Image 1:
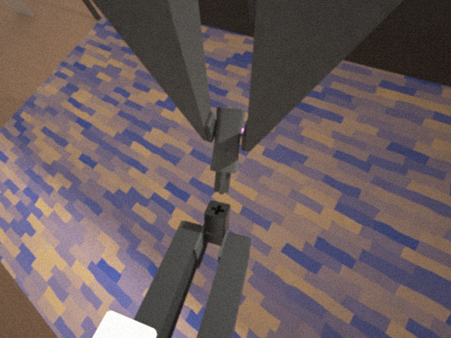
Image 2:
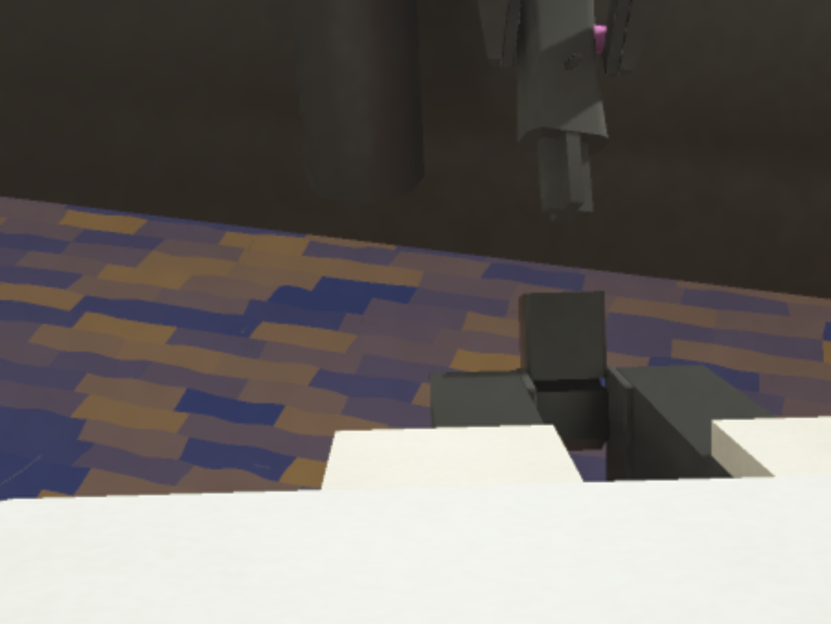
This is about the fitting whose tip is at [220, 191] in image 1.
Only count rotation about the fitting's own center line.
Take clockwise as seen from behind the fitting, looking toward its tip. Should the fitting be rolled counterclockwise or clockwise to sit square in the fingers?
Clockwise

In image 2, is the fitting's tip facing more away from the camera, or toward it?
Toward

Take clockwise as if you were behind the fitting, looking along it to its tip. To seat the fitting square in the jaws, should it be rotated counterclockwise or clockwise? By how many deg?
16 degrees clockwise

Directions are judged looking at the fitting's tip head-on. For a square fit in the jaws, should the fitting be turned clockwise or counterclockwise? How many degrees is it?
16 degrees counterclockwise
